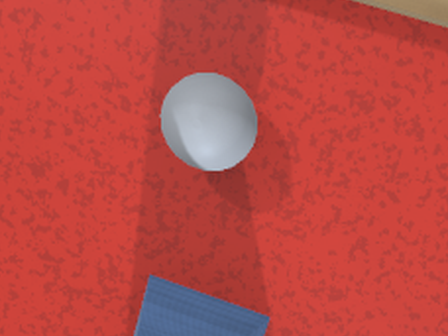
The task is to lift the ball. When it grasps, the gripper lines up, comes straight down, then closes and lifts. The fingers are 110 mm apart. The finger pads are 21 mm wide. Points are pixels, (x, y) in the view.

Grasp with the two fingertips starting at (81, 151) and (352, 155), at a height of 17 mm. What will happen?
It's held firmly, and lifts cleanly.
